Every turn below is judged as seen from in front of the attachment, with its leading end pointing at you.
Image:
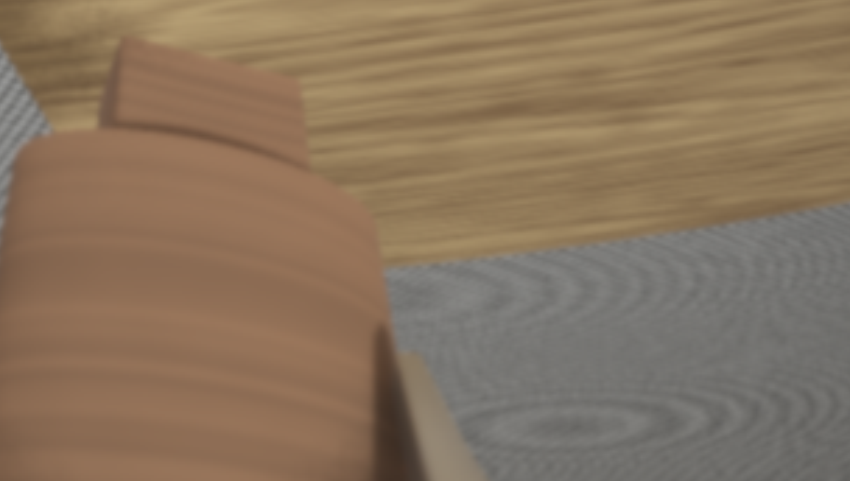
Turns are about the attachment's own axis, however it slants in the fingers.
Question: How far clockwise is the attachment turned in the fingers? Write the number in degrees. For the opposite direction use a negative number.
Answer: -17

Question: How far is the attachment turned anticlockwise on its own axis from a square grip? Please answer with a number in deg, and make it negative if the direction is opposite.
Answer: +17
